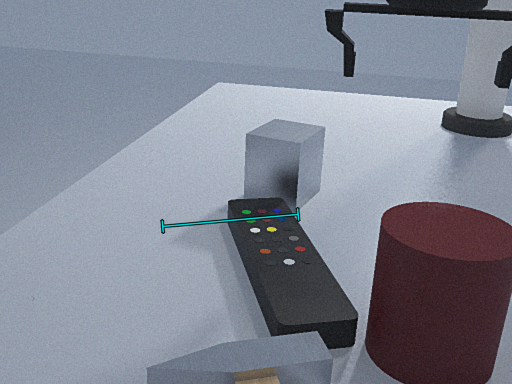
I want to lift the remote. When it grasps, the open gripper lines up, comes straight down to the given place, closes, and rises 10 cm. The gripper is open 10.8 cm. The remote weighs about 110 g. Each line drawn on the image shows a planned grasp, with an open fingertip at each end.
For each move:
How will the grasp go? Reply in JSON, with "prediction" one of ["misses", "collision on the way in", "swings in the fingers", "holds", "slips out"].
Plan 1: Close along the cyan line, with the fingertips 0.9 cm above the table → {"prediction": "holds"}
